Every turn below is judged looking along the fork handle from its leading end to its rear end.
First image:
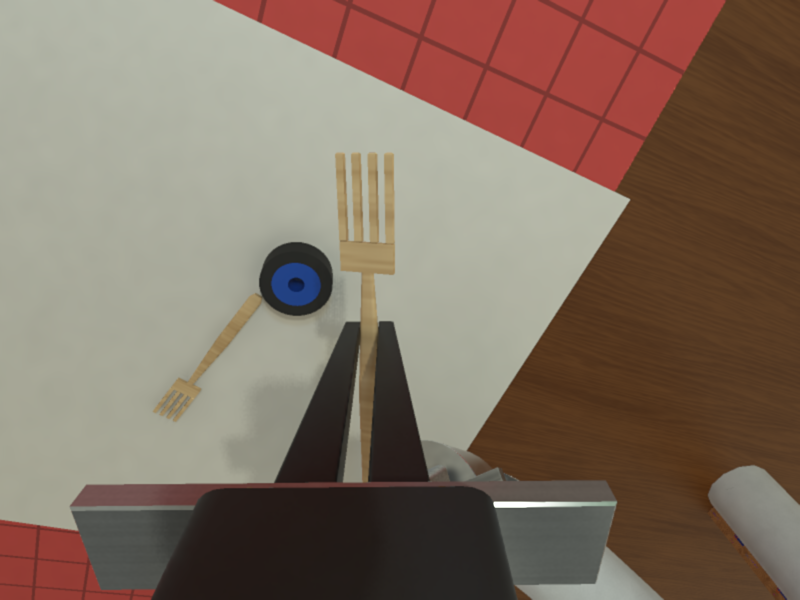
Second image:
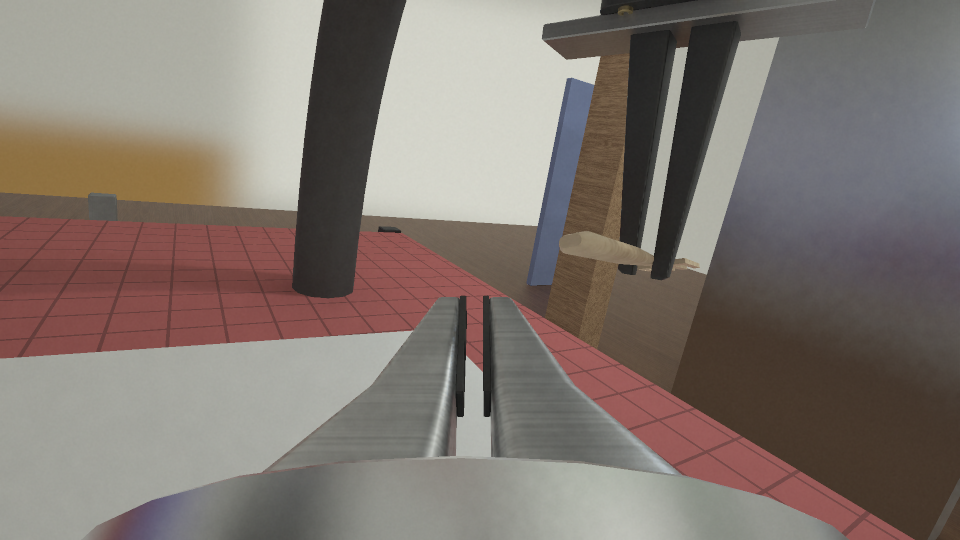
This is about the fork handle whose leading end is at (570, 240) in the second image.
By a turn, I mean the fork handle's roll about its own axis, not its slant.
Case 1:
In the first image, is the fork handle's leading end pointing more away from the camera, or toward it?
Away
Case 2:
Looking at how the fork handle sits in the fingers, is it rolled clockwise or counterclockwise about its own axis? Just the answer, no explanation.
Counterclockwise
